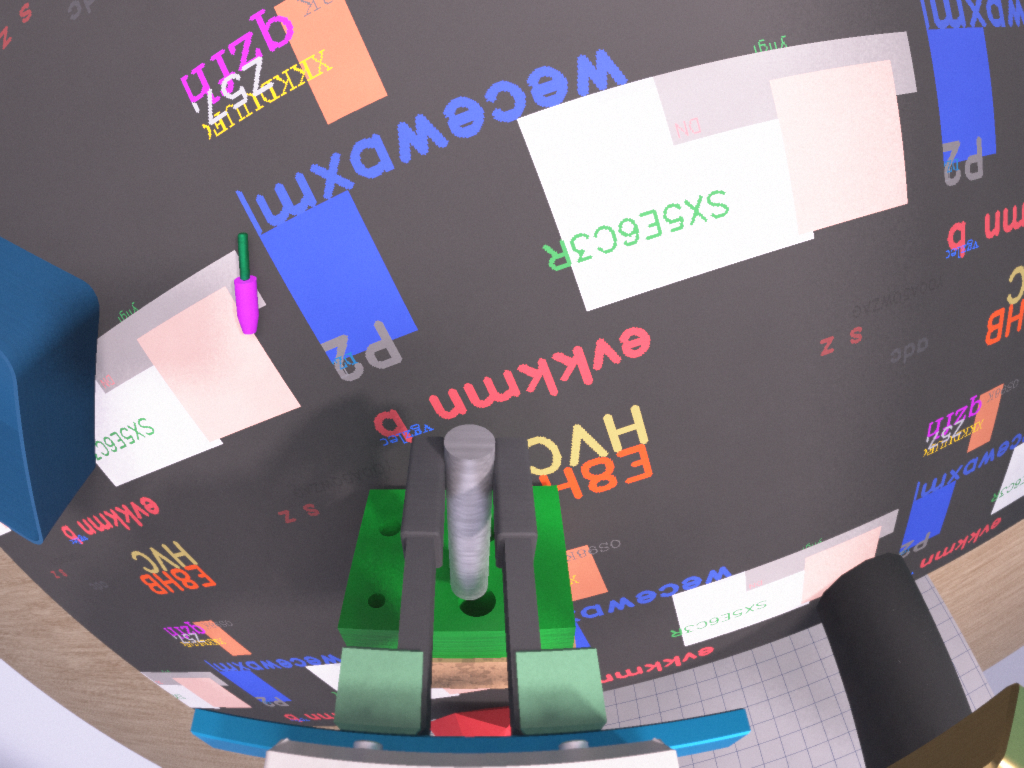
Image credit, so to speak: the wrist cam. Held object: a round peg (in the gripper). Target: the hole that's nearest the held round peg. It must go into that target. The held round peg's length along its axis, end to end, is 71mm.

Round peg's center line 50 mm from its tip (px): [469, 494]
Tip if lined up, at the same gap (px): [475, 589]
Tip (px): [469, 584]
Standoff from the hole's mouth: 7.7 mm

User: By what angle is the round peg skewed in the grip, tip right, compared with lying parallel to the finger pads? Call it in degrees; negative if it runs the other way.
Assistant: 0
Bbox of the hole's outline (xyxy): [458, 586, 495, 616]
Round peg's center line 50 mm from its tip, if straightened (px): [456, 482]
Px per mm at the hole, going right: 2.8

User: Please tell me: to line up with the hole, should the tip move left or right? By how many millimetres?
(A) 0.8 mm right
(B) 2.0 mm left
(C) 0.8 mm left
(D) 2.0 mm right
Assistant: D

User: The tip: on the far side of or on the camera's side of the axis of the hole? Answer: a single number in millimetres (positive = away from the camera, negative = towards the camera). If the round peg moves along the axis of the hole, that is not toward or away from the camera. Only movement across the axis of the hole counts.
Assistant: 2.6

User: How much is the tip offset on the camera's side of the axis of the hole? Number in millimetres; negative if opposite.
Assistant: -2.6
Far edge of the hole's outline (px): [475, 586]
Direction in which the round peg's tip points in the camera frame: [-0.06, 0.79, 0.61]
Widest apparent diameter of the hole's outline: 38 px
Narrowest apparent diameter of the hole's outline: 30 px

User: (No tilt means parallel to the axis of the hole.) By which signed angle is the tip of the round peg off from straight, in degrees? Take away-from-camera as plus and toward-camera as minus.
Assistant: +6°

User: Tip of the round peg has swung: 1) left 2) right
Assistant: 1
